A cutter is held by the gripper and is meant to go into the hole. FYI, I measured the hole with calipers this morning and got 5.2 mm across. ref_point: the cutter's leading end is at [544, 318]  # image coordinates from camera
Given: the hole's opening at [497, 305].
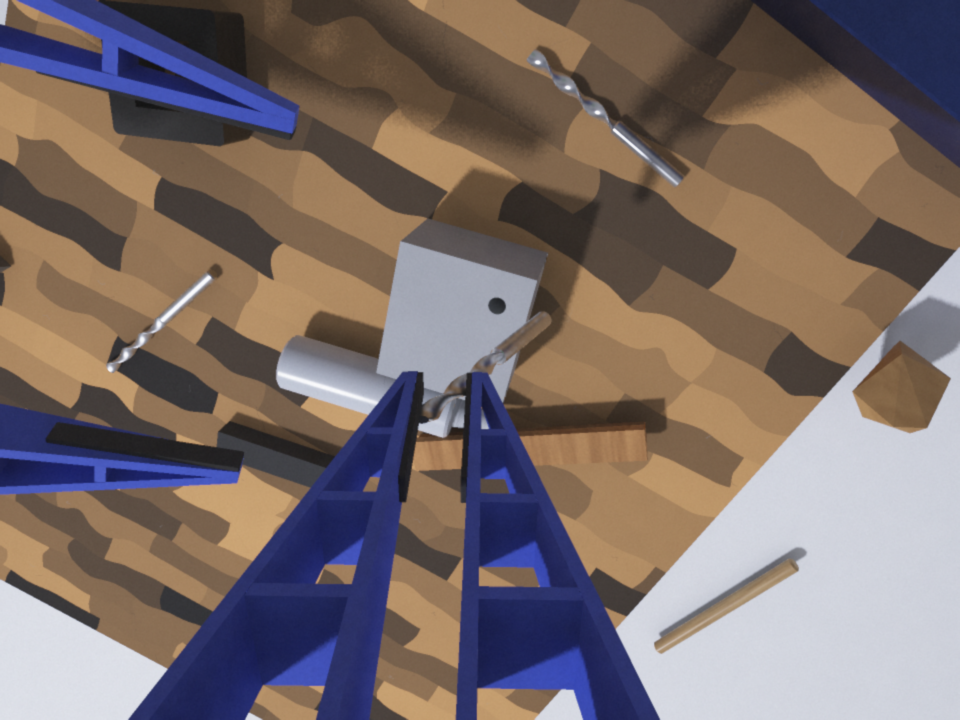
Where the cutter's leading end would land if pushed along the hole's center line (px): [550, 300]
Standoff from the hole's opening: 14.4 mm
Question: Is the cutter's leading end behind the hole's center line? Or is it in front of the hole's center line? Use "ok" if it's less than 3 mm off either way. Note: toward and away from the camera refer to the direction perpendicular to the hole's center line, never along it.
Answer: In front
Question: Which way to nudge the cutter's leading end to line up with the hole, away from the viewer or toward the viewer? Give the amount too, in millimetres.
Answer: Away, 7.7 mm
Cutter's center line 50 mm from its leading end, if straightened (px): [516, 406]
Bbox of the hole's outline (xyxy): [488, 297, 505, 314]
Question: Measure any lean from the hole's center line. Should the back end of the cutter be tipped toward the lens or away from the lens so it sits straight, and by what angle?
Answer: Toward the lens, 10°
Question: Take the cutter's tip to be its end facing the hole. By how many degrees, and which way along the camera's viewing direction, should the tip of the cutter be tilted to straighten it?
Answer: 10° away from the camera
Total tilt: 20°
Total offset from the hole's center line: 15.5 mm
